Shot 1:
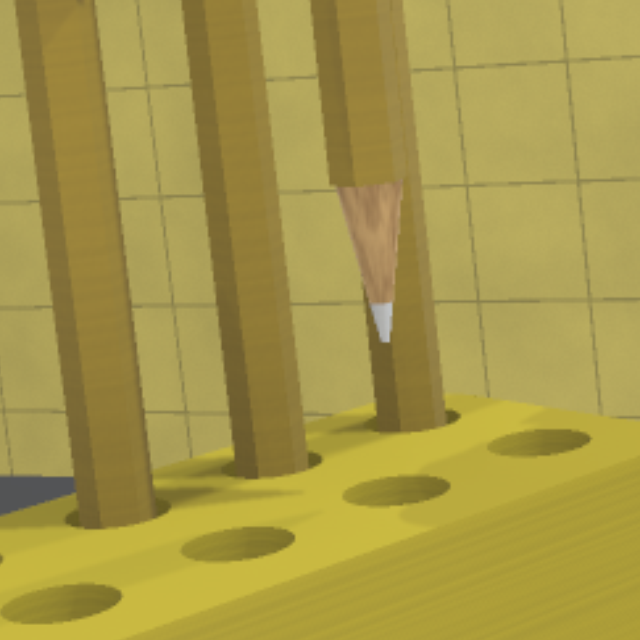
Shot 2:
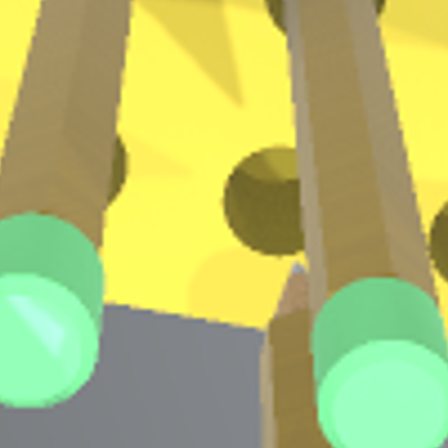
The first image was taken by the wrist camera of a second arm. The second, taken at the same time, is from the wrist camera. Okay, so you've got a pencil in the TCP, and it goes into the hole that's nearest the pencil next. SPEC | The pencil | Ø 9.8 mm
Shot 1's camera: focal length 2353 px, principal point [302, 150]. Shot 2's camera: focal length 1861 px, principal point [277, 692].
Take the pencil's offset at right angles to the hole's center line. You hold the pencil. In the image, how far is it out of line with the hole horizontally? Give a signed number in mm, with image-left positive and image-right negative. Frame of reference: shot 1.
-0.7 mm
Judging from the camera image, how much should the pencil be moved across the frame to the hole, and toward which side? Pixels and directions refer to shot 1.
0.7 mm toward the left
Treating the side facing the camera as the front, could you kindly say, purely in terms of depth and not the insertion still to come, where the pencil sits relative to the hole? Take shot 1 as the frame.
Behind it
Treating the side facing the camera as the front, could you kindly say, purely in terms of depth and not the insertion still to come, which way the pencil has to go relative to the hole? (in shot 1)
Toward the front
